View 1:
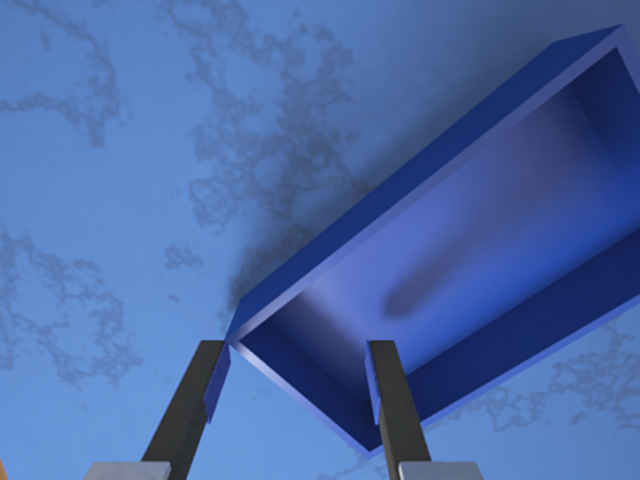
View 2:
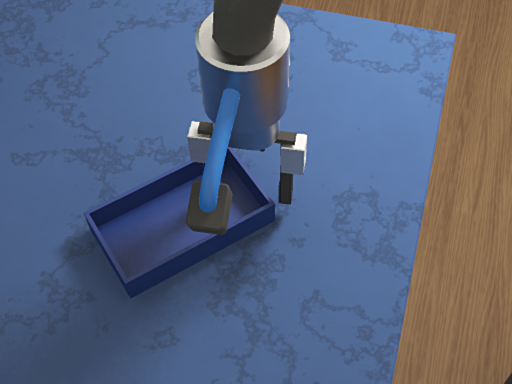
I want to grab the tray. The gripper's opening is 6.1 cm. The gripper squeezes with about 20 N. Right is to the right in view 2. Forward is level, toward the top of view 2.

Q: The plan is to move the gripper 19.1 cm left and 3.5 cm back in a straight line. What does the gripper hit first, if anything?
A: The tray
